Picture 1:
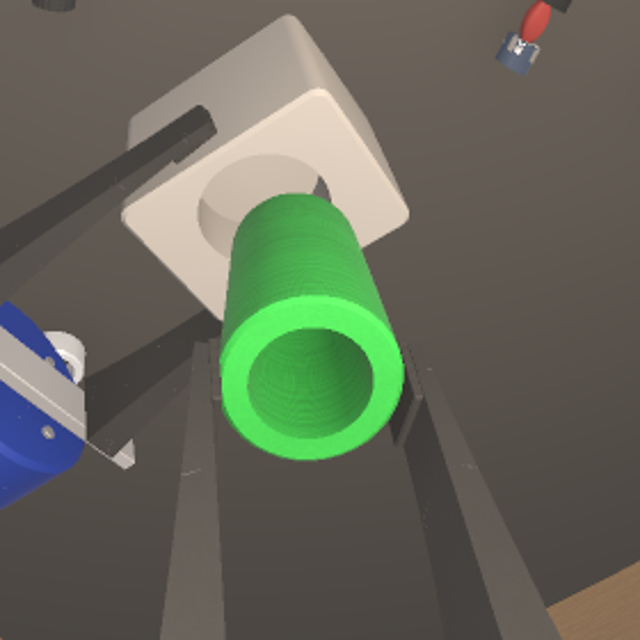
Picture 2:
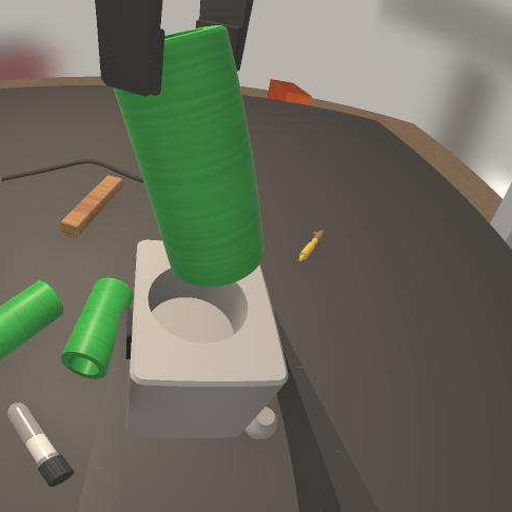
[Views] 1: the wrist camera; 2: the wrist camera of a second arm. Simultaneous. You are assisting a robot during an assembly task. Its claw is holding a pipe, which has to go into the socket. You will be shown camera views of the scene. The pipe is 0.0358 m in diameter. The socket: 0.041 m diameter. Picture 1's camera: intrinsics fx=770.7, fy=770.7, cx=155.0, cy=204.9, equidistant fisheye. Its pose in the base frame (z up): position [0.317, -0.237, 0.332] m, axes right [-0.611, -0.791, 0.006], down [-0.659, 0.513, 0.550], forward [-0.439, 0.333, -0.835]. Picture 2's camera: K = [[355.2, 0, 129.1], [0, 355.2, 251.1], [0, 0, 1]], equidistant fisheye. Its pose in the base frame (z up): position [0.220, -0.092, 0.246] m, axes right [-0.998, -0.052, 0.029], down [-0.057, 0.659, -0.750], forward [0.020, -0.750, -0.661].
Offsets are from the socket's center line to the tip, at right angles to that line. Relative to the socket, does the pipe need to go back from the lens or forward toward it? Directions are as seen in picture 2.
Forward toward the lens, 5.9 mm.
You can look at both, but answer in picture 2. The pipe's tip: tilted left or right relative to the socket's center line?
right
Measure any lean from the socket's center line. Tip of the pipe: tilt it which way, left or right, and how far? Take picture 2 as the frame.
20° to the left
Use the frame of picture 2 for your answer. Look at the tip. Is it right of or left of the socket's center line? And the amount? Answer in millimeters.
right, 1.9 mm
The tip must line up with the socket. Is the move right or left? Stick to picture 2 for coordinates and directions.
left
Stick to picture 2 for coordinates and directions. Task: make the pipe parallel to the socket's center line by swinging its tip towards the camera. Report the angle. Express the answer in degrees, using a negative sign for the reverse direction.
0
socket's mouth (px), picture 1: (265, 212)
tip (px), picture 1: (294, 254)
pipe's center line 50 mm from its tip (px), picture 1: (304, 327)
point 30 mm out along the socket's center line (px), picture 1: (276, 275)
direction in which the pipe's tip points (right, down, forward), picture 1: [0.13, -0.26, 0.96]
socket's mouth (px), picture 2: (198, 300)
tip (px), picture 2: (216, 253)
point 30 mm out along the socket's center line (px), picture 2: (213, 244)
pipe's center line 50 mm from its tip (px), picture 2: (187, 124)
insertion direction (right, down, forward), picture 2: [-0.03, 0.73, 0.68]
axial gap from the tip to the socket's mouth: 21.2 mm
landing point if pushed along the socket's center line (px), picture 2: (206, 291)
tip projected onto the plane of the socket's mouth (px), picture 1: (285, 211)
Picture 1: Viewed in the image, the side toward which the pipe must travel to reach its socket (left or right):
Left
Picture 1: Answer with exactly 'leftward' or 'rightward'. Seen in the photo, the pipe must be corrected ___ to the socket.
leftward
